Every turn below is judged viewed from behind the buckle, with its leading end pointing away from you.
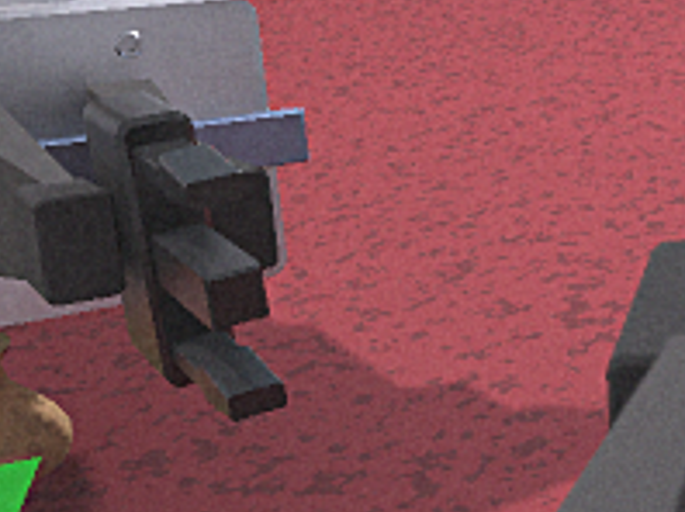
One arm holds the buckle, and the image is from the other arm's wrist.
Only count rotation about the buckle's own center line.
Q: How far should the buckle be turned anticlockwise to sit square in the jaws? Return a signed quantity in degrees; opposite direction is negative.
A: 4
